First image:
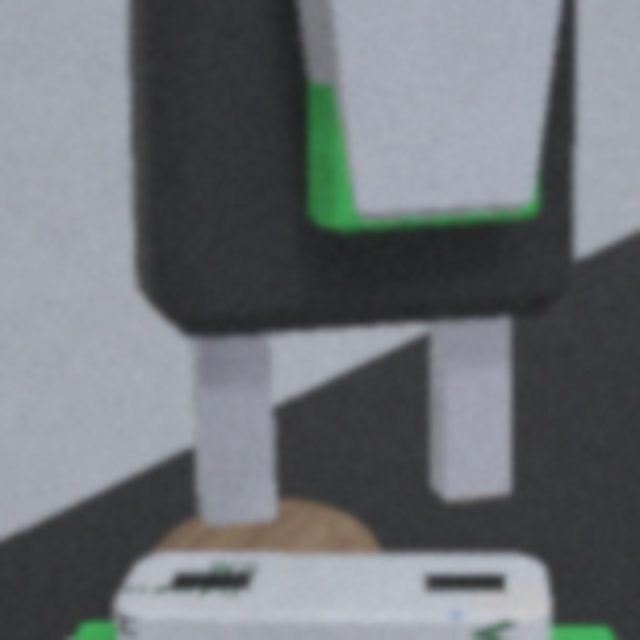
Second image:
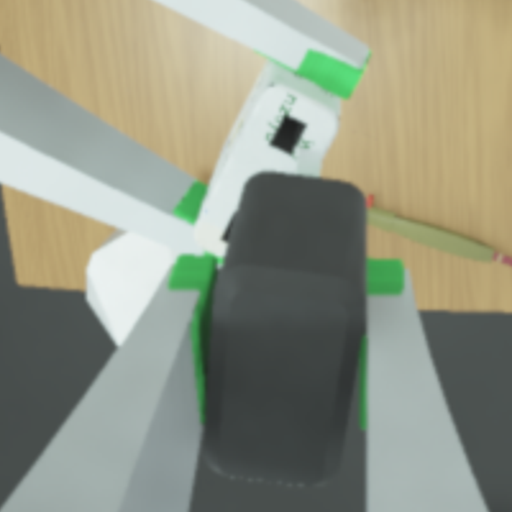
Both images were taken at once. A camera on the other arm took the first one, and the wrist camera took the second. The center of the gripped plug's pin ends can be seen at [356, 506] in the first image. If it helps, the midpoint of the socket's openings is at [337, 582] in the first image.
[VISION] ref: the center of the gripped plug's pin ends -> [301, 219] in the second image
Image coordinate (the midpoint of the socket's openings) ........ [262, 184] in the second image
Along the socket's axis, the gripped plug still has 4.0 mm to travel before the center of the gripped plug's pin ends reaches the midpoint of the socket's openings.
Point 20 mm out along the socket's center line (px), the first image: [332, 356]
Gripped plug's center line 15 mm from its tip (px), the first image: [353, 345]
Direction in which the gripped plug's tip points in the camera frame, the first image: [0.00, 0.97, 0.24]
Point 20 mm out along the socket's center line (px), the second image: [249, 235]
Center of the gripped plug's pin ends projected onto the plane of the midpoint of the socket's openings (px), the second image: [303, 209]
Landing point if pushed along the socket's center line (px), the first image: [356, 547]
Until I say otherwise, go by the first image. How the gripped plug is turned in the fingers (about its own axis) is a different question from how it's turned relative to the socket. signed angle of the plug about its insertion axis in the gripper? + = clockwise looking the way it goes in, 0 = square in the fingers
+7.7°
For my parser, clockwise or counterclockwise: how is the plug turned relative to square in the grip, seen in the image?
clockwise
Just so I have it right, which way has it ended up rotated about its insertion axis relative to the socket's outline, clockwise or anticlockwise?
Anticlockwise
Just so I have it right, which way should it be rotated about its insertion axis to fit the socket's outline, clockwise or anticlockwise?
Clockwise
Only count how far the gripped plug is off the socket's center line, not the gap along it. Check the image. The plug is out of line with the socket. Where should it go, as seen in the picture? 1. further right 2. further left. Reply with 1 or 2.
2
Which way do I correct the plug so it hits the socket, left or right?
left
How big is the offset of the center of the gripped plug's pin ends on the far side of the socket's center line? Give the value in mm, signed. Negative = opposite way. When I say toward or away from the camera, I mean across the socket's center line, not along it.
8.8
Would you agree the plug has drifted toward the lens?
No
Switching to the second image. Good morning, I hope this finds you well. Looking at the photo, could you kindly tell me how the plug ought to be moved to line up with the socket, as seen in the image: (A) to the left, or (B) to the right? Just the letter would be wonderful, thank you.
A
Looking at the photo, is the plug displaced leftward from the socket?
No
